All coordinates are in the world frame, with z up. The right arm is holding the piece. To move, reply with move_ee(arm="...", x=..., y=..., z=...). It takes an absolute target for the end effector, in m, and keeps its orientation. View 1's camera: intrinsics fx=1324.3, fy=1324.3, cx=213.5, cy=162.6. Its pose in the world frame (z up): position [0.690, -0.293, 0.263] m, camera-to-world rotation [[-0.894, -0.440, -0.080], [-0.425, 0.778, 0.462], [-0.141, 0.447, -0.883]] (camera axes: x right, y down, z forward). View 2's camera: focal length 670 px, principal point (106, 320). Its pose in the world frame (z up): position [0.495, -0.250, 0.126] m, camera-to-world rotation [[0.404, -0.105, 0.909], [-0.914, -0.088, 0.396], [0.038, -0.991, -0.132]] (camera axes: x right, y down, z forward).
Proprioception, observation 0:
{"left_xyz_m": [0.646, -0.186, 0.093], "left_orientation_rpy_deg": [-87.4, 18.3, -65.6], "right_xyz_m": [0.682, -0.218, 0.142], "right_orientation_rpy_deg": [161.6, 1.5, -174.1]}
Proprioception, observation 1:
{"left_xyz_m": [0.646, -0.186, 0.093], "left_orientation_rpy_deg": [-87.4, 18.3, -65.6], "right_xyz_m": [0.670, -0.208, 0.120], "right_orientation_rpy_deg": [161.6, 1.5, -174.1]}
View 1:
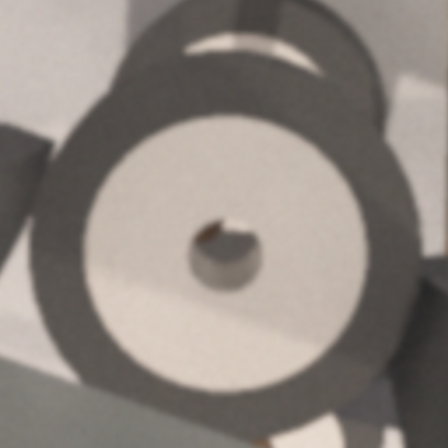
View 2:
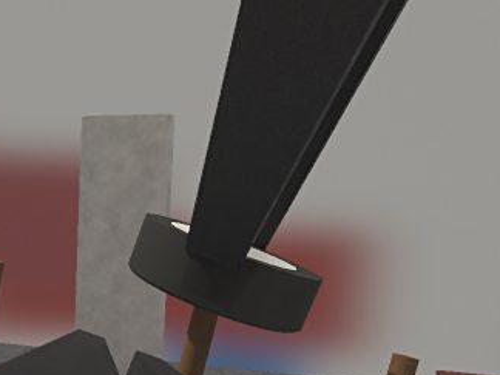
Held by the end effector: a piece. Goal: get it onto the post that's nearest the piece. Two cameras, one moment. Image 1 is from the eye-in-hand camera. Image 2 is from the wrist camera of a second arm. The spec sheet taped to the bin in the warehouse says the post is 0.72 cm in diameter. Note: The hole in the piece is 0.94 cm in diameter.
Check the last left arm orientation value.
[-87.4, 18.3, -65.6]

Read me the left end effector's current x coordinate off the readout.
0.646

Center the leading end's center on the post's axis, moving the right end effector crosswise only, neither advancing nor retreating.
move_ee(arm="right", x=0.674, y=-0.206, z=0.120)

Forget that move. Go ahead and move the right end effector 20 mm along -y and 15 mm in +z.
move_ee(arm="right", x=0.670, y=-0.228, z=0.135)

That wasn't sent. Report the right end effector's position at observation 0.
[0.682, -0.218, 0.142]
